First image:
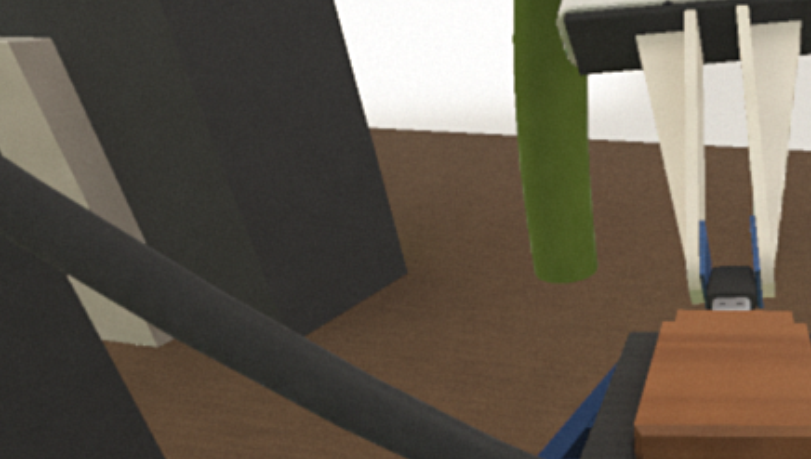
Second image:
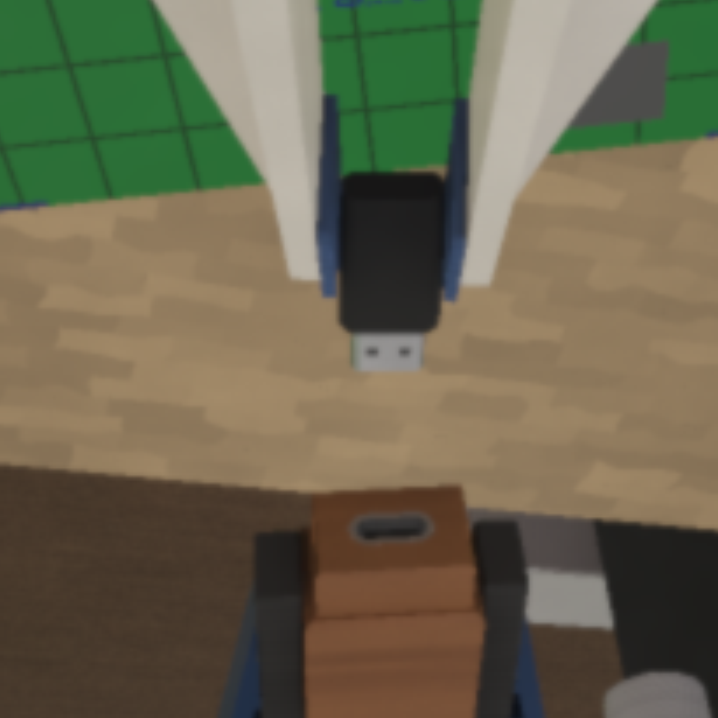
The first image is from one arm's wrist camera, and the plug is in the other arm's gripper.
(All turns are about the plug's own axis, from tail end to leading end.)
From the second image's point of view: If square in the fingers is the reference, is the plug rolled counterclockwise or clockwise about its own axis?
Counterclockwise
